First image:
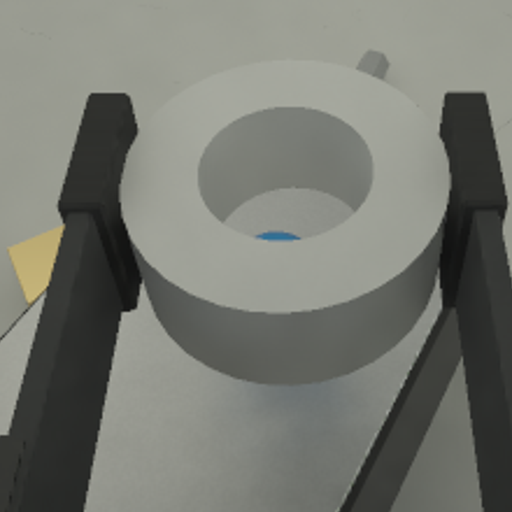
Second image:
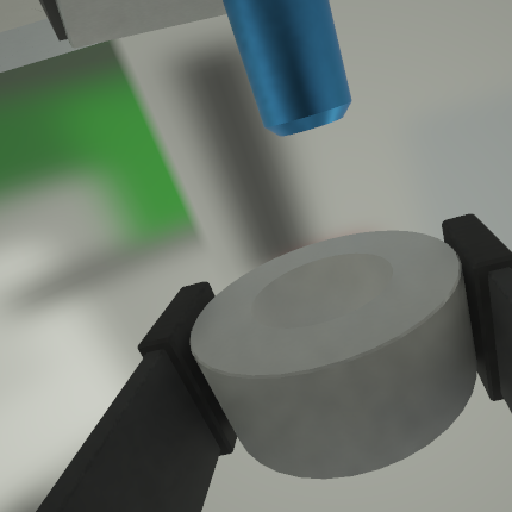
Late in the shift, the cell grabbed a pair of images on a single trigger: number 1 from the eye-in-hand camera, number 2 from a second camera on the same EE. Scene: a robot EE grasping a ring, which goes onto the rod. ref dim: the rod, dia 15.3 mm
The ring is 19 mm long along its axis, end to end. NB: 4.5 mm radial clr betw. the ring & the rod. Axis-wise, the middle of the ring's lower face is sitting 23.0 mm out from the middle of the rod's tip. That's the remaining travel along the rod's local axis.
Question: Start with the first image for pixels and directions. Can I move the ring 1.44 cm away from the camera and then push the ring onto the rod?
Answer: Yes. It's already straight, so go ahead.
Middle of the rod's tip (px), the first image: (274, 258)
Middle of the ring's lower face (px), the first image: (292, 248)
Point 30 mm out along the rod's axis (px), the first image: (264, 150)
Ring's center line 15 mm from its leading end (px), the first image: (287, 186)
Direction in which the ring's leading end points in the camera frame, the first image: [0.01, 0.70, 0.72]
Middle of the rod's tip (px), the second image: (311, 126)
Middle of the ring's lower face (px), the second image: (320, 286)
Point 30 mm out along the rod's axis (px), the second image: (354, 280)
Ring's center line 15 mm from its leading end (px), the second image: (344, 357)
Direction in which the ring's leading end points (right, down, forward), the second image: [-0.27, -0.85, -0.45]
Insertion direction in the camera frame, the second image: [-0.26, -0.85, -0.45]
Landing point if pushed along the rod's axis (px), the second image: (275, 145)
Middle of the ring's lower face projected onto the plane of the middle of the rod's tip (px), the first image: (296, 325)
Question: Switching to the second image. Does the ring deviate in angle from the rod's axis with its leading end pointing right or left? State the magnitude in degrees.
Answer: Left, 1°
